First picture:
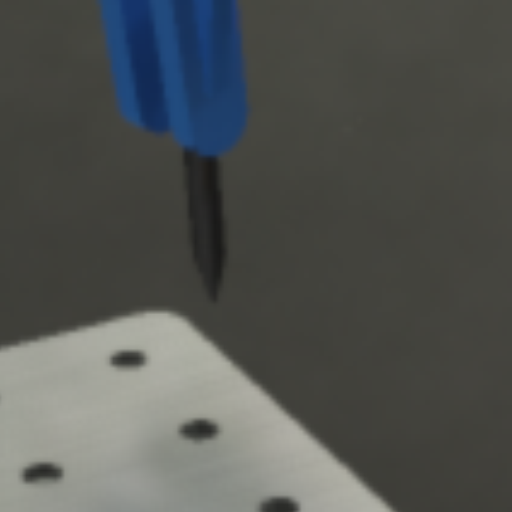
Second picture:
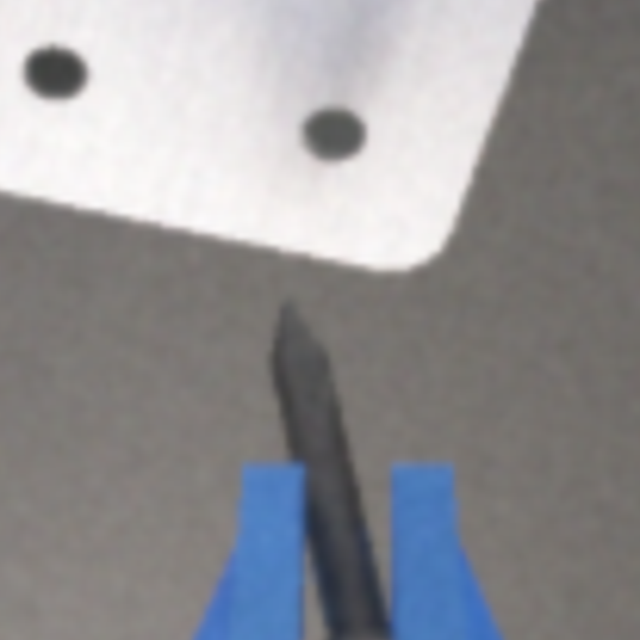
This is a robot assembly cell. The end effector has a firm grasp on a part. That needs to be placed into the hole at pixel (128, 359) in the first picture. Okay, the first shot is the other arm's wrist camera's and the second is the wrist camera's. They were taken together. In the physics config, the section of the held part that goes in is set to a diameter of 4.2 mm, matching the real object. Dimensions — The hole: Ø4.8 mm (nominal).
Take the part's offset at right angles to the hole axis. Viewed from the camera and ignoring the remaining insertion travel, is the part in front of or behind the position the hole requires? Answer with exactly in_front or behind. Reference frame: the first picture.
behind
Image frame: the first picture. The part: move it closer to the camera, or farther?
Closer
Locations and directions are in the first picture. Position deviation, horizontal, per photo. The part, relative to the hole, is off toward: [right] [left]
Right
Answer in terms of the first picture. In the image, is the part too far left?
No
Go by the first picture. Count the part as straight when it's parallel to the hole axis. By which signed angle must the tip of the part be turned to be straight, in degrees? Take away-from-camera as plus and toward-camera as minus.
+9°
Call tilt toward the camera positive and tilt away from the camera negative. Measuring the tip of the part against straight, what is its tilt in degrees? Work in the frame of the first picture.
+9°
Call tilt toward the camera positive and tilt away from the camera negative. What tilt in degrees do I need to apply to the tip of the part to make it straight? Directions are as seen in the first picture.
-9°
